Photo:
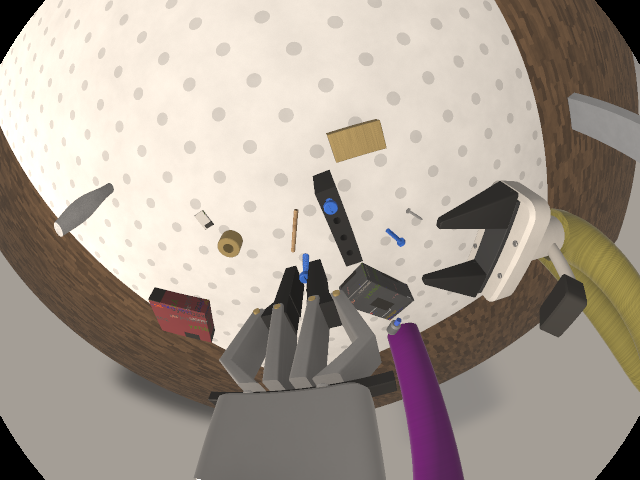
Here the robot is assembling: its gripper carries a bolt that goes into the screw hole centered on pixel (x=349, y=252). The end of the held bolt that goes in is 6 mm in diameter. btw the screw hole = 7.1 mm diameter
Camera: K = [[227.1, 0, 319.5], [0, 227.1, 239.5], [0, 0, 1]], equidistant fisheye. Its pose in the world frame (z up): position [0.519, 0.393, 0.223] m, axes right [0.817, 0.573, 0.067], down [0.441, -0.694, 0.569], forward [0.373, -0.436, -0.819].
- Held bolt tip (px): [305, 255]
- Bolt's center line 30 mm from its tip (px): [306, 277]
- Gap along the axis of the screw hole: 0.9 cm
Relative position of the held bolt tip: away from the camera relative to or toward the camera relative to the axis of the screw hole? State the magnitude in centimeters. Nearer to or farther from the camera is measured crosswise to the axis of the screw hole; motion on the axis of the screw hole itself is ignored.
Toward, 1.2 cm
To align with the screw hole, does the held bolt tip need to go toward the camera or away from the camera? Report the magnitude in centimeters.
Away, 1.2 cm
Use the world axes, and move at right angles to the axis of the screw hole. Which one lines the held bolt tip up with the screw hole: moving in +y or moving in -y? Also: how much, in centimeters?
+y, 2.0 cm
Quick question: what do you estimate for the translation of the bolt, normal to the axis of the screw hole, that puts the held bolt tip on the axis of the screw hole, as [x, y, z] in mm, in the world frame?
[39.4, 20.3, 0.0]
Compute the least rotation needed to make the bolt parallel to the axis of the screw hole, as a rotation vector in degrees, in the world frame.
[0, 0, 0]
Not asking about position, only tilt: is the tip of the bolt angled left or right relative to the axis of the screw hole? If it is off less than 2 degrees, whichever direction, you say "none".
none
